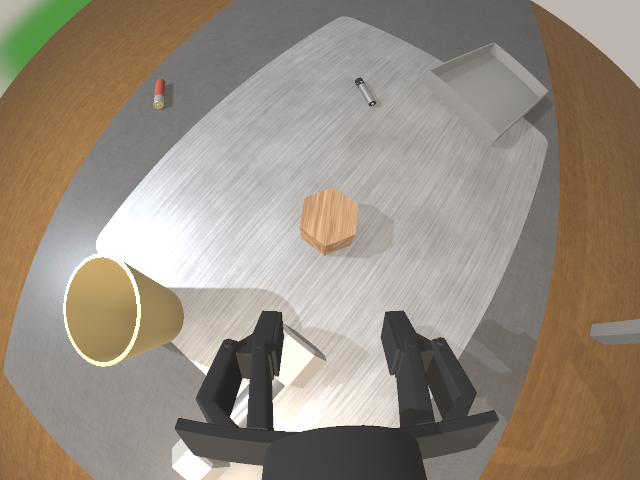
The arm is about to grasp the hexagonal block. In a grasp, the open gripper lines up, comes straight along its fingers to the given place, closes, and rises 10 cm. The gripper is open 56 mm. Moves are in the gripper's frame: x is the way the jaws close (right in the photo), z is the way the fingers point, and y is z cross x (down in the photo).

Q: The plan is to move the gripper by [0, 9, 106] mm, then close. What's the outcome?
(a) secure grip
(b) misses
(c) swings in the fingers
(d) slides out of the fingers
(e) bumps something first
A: d

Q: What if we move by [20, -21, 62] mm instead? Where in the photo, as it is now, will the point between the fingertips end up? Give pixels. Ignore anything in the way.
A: [358, 244]

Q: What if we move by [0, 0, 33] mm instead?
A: [331, 292]

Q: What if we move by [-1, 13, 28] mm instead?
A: [328, 313]

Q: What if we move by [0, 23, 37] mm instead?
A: [329, 315]
